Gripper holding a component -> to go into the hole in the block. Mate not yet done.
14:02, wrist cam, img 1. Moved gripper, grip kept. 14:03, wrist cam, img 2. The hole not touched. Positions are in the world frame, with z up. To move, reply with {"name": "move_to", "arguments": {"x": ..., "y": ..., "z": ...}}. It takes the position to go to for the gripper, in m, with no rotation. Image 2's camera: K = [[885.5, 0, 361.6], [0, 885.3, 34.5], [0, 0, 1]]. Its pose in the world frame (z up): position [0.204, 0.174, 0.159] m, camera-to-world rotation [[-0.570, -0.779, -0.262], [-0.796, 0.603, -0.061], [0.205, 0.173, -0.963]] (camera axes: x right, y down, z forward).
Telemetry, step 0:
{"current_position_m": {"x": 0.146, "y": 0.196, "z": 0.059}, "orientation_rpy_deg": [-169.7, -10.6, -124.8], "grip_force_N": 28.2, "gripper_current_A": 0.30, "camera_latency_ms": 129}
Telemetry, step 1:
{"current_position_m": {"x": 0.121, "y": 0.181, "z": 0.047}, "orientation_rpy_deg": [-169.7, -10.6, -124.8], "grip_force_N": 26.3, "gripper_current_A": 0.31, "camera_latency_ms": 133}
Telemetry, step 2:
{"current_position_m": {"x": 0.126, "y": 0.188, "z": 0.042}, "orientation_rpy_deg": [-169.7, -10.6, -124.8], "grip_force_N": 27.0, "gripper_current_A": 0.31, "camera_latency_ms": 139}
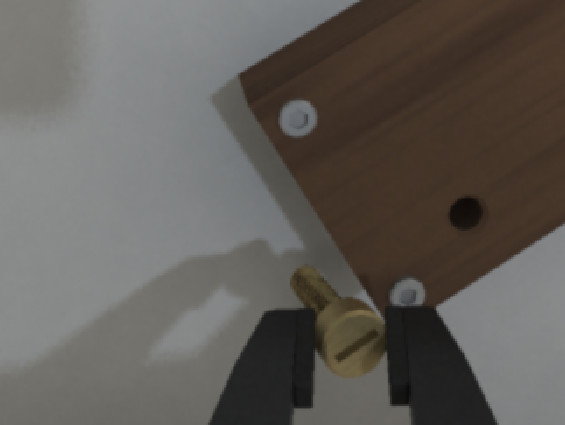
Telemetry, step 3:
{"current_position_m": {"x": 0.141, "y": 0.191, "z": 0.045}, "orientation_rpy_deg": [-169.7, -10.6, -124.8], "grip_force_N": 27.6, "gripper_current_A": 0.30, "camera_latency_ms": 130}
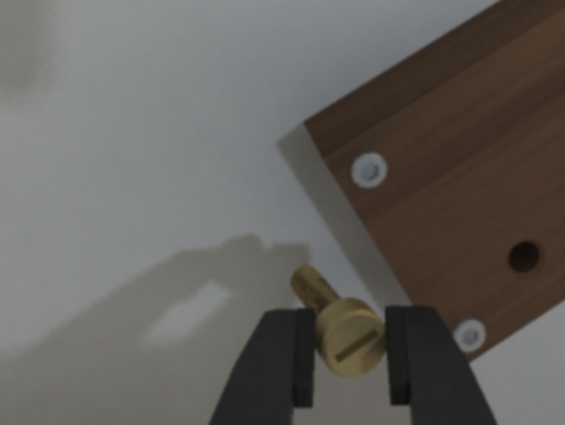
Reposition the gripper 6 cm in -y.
{"name": "move_to", "arguments": {"x": 0.141, "y": 0.131, "z": 0.045}}
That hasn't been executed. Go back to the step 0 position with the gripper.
{"name": "move_to", "arguments": {"x": 0.146, "y": 0.196, "z": 0.059}}
